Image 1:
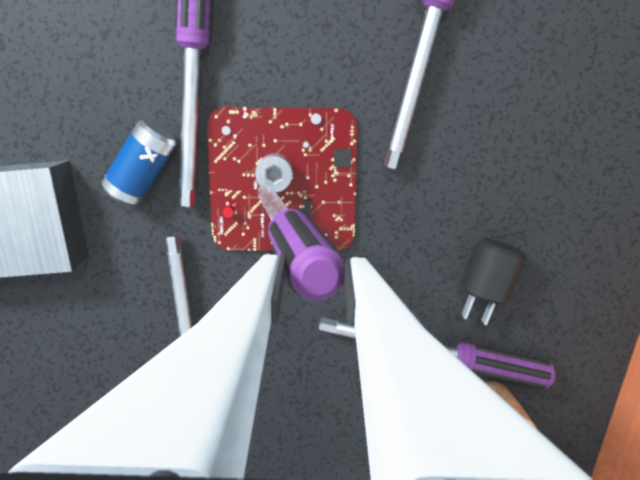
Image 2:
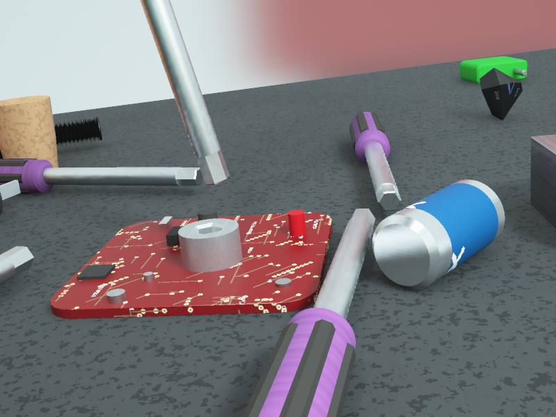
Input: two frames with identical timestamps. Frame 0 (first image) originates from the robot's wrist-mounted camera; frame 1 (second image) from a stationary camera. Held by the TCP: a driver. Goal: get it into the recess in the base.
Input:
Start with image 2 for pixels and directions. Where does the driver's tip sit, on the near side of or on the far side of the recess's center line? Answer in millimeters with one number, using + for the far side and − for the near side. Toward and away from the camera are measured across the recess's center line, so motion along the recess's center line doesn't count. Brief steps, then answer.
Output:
Tip at [218, 181], recess at [208, 228]
Gap along the axis ≈ 14.0 mm
Pushed straight in, it lands at [223, 221]
Its miss has a component of 5.1 px to the far side
Scale that way ≈ 0.92 px/mm
Offset = 5.1 / 0.92 = 5.5 mm
=> +5.5
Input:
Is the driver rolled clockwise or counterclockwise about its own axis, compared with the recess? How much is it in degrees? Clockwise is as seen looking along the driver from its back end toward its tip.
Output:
2 degrees clockwise
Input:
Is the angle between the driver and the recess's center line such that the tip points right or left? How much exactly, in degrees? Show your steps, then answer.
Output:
Tip at [218, 181]
50 mm back along its center line: [166, 32]
If it were straight, that would be at [198, 25]
The difference has a component of 32.8 px left
At about 3.24 px/mm, that's 32.8 / 3.24 = 10.1 mm
Its back end leans asin(10.1 / 50) = 12° that way, so its tip points right
=> 12 degrees right
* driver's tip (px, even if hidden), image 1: [265, 191]
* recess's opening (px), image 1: [273, 174]
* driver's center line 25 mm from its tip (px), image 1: [270, 200]
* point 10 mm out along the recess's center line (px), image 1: [272, 177]
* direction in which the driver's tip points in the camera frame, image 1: [-0.20, -0.25, 0.95]
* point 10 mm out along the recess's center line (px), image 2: [204, 199]
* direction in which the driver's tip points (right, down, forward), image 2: [0.30, 0.91, 0.29]
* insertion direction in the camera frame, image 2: [0.10, 0.95, 0.29]
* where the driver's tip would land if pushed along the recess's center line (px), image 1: [267, 186]
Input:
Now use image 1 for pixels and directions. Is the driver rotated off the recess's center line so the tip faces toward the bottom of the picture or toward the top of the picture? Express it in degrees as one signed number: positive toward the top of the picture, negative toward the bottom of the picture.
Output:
-2
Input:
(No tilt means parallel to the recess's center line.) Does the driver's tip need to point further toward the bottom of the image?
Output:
No
